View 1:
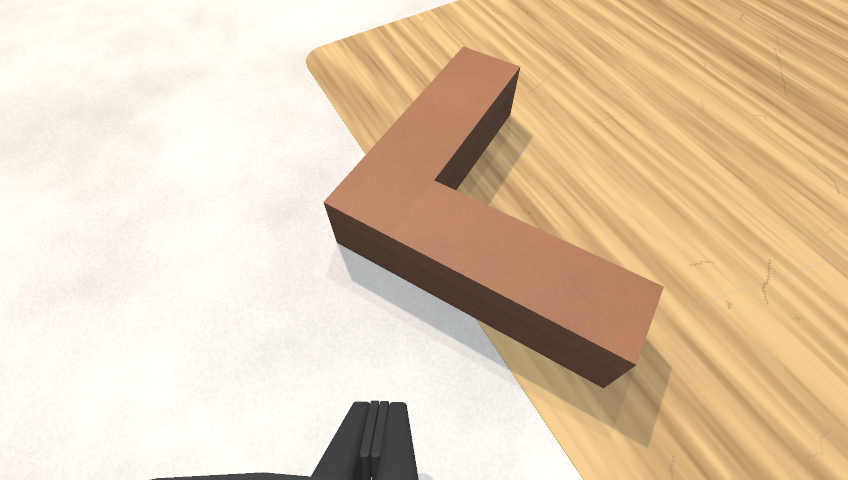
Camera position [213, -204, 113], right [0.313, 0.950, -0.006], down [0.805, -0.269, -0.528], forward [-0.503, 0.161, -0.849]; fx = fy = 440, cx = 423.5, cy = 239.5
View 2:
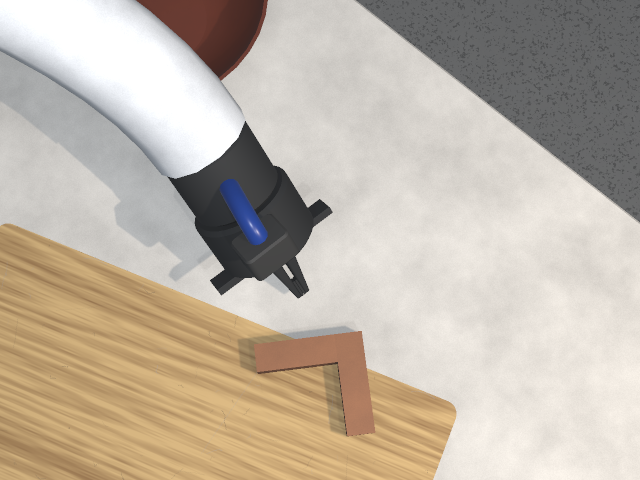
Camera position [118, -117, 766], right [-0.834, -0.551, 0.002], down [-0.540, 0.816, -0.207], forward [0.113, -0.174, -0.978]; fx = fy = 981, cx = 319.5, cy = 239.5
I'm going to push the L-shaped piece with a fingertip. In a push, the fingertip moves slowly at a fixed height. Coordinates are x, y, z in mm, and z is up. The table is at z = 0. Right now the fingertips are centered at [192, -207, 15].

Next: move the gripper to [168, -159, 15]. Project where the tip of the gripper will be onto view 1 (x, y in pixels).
[537, 253]

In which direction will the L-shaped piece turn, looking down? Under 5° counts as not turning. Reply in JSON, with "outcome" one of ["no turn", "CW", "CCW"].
{"outcome": "CCW"}

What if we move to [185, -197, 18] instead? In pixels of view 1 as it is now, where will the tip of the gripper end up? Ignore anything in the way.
[415, 361]
